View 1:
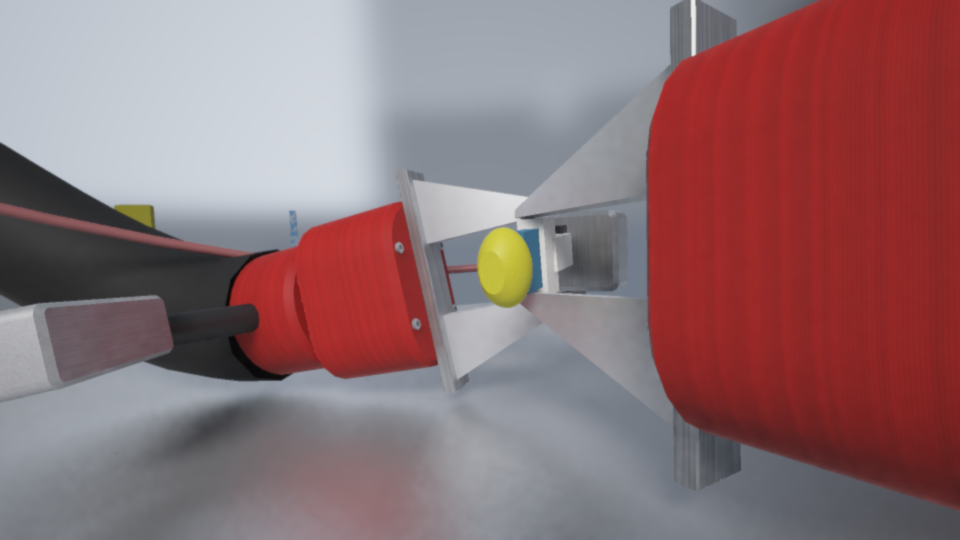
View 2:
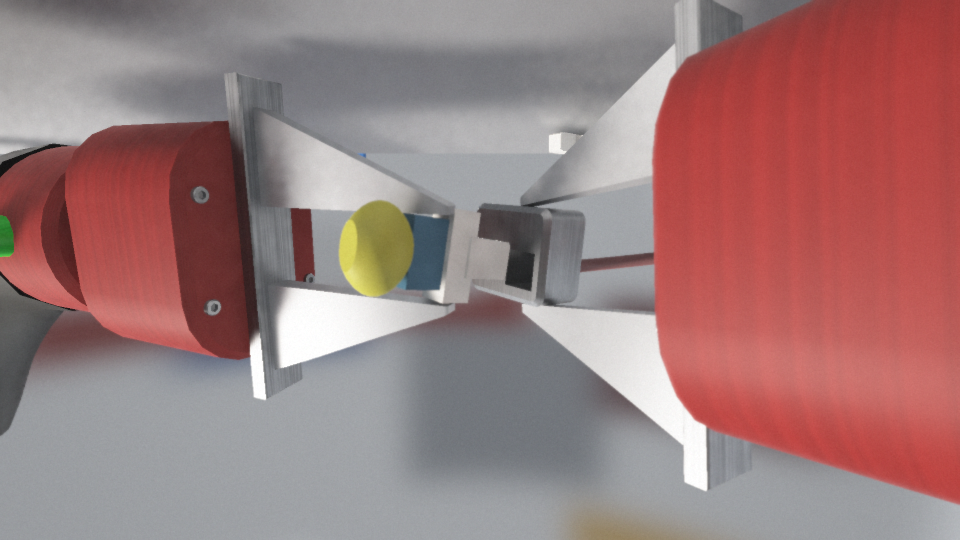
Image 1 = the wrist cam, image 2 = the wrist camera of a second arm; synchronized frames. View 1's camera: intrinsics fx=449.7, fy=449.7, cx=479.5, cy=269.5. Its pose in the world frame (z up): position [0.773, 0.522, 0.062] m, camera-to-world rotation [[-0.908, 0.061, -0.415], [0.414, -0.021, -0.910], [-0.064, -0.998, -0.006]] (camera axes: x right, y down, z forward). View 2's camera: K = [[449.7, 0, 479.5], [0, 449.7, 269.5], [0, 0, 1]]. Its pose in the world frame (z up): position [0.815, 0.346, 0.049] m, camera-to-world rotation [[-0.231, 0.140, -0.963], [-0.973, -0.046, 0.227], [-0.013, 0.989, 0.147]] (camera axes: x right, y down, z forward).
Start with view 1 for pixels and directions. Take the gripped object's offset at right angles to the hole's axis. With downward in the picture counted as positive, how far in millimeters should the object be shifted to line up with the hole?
-3.4 mm

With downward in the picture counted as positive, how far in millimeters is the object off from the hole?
+3.4 mm

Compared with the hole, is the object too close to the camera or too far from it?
Too close

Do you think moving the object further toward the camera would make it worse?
Yes

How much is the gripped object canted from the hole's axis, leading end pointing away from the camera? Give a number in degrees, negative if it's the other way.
-3

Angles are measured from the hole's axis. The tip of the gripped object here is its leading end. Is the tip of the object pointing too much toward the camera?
Yes

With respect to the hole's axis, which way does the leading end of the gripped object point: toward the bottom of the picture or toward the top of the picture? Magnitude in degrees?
5 degrees up
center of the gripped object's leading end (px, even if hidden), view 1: (559, 248)
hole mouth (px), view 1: (552, 240)
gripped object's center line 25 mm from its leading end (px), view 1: (532, 258)
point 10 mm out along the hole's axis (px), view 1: (543, 241)
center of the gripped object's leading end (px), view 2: (497, 258)
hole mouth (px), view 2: (519, 269)
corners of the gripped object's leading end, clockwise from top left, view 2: (488, 242), (510, 245), (505, 276), (484, 271)
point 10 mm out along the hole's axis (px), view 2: (497, 271)
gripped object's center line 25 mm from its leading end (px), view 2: (437, 253)
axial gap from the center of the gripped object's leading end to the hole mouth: 6.0 mm
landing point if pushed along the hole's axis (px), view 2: (509, 258)
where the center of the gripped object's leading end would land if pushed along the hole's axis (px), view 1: (564, 248)

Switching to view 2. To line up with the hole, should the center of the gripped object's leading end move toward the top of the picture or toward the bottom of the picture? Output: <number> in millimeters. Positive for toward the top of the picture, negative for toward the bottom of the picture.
-3.9

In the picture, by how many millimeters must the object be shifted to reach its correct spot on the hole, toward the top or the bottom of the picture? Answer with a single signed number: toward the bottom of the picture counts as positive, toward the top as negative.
+3.9 mm

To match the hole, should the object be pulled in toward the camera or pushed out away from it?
Pulled in

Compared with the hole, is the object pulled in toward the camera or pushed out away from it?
Pushed out
